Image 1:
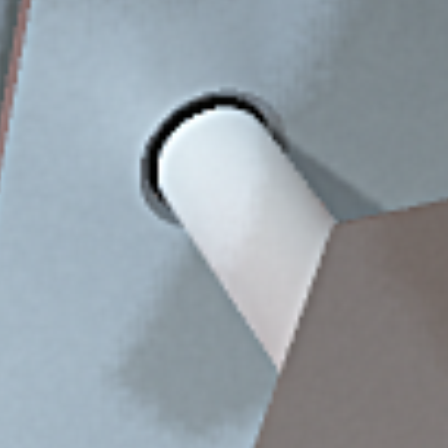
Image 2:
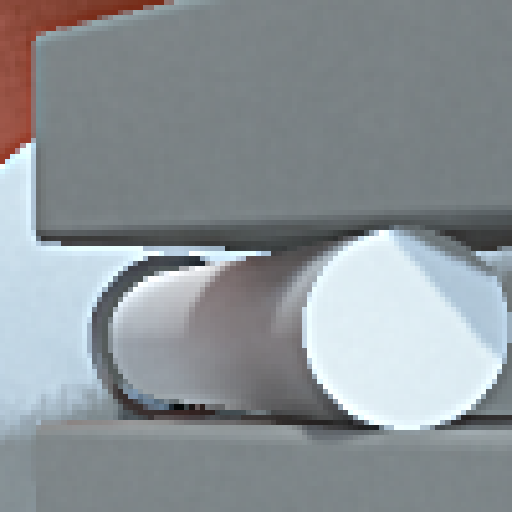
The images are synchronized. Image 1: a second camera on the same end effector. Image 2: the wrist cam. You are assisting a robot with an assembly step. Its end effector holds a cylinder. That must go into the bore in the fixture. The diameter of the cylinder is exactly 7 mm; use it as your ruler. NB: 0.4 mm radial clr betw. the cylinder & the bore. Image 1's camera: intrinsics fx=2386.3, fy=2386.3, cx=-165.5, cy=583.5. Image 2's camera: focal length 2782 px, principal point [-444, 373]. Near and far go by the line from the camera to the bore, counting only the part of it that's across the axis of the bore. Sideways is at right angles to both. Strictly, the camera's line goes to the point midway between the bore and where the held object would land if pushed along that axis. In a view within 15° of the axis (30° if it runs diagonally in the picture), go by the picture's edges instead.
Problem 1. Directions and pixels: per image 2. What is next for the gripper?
It's lined up and straight, so push it straight in.
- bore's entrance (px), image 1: [213, 161]
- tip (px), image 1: [213, 161]
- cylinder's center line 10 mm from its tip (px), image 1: [273, 246]
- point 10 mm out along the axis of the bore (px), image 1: [273, 245]
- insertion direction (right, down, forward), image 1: [-0.21, -0.61, 0.76]
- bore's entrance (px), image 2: [174, 338]
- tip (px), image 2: [174, 337]
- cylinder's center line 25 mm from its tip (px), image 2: [257, 334]
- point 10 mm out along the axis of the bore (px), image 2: [203, 337]
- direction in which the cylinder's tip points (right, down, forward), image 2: [0.07, -0.01, 1.00]
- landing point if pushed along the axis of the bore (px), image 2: [174, 337]
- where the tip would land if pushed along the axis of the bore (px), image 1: [212, 160]
